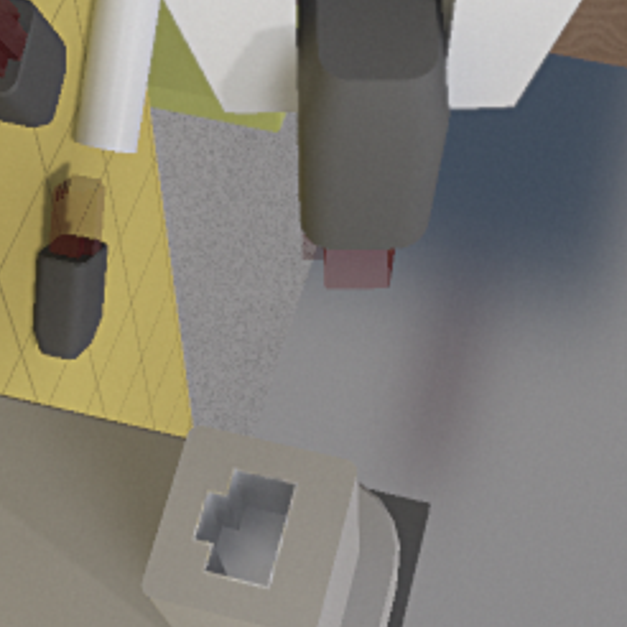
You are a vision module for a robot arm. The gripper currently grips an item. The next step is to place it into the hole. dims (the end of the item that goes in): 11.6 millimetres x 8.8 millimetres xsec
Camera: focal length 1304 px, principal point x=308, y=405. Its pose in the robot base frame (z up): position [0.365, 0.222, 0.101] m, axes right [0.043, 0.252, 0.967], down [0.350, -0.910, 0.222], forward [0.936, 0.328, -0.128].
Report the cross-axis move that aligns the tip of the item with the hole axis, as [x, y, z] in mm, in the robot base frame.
[0.0, -26.7, -5.9]
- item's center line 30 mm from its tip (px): x=369, y=70
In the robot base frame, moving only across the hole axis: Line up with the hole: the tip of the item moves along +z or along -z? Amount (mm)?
-z, 5.9 mm
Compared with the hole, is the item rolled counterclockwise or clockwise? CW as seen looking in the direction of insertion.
counterclockwise
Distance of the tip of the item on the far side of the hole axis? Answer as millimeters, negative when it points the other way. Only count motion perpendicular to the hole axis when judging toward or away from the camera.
22.5
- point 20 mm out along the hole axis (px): x=233, y=474
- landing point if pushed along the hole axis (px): x=356, y=330
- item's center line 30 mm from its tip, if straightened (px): x=351, y=67
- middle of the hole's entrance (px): x=250, y=527
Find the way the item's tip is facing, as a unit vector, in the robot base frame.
[1.00, 0.00, -0.05]
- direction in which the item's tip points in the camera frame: [-0.01, 0.34, 0.94]
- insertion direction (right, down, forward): [0.04, 0.35, 0.94]
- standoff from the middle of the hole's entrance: 23.4 mm
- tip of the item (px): x=354, y=239
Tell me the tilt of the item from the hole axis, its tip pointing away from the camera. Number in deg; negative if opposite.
1
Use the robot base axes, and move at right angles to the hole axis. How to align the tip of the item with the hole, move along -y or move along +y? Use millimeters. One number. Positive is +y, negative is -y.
-26.7
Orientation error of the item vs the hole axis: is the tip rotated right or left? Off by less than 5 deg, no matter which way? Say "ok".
ok
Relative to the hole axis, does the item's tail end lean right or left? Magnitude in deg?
right, 3 deg
